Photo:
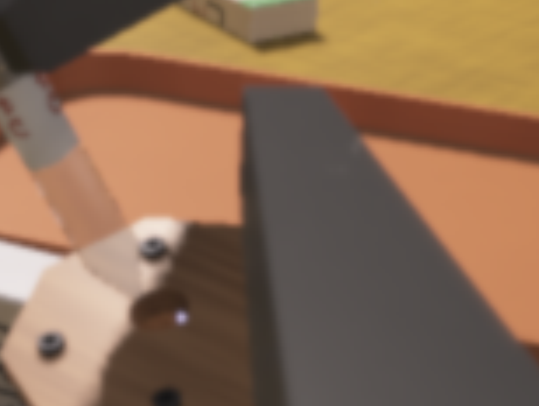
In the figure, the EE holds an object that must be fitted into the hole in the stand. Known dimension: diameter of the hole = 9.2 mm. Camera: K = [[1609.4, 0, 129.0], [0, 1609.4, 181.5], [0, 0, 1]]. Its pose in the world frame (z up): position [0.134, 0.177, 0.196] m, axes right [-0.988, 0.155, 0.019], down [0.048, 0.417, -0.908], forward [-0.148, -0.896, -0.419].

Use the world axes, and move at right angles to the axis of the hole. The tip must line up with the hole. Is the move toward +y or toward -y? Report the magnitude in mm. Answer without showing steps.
+y, 1.3 mm

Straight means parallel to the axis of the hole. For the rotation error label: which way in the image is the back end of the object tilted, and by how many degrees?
Left, 14°

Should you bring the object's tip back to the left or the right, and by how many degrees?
The left, 14°

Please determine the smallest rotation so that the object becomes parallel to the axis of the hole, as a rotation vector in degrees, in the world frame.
[-13, -13, 6]

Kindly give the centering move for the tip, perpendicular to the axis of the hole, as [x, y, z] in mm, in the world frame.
[-2.6, 1.3, 0.4]

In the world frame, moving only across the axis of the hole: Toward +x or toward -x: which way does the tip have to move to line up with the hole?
-x

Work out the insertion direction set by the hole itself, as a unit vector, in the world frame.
[-0.25, -0.20, -0.95]

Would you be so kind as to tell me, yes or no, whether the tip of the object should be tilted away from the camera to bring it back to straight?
Yes

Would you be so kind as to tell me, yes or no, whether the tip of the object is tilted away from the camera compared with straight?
No
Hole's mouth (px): (158, 309)
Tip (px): (136, 295)
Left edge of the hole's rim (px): (128, 317)
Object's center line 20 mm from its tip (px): (72, 186)
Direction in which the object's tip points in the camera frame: [0.45, 0.80, 0.39]
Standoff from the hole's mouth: 2.6 mm
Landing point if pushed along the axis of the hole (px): (139, 308)
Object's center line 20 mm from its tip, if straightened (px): (108, 191)
